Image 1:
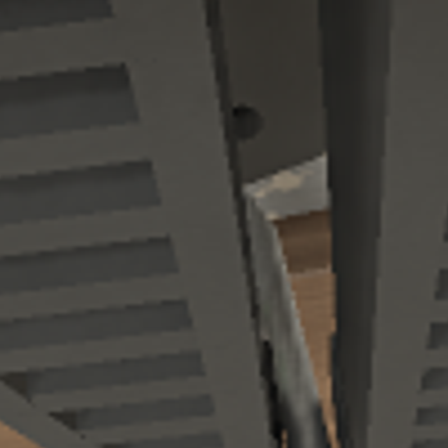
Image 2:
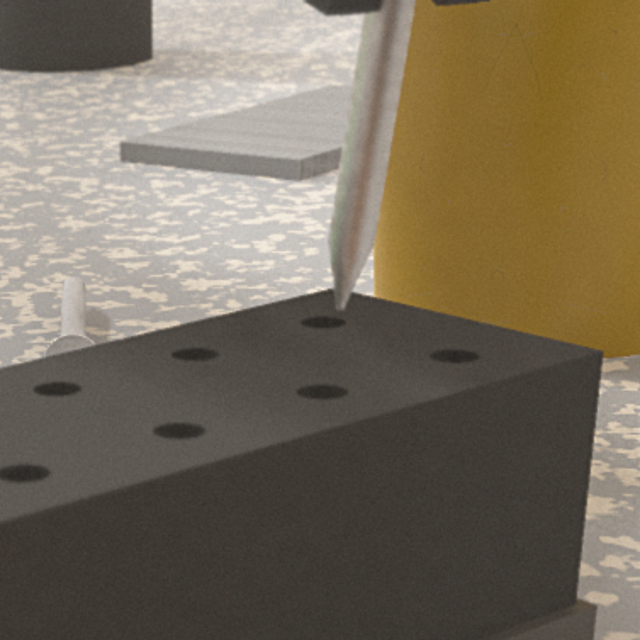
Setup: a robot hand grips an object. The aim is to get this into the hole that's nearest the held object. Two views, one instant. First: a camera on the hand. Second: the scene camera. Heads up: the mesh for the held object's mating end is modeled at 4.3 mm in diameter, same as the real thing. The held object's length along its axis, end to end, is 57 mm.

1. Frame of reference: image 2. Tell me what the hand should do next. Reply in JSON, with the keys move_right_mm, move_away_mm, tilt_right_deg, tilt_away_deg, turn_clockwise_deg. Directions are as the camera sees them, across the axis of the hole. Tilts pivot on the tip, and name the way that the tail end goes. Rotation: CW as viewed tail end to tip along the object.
{"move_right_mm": -1.2, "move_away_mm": 2.6, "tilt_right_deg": -6, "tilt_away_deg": 0, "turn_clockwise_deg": 0}
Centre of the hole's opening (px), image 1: x=240, y=123
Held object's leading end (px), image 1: x=247, y=195
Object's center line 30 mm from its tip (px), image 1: x=297, y=400
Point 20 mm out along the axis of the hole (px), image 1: x=253, y=242
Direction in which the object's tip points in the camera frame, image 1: [-0.16, -0.75, 0.64]
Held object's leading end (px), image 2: x=339, y=309
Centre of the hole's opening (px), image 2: x=322, y=392
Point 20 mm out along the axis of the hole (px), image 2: x=332, y=191
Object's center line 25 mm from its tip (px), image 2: x=383, y=42
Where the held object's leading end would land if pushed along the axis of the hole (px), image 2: x=335, y=400
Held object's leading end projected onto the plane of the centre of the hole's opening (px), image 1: x=241, y=143
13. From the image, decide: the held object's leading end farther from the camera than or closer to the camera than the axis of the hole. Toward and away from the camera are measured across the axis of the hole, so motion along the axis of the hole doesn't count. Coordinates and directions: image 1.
Farther
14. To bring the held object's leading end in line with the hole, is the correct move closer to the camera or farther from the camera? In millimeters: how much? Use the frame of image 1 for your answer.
Closer, 2.9 mm
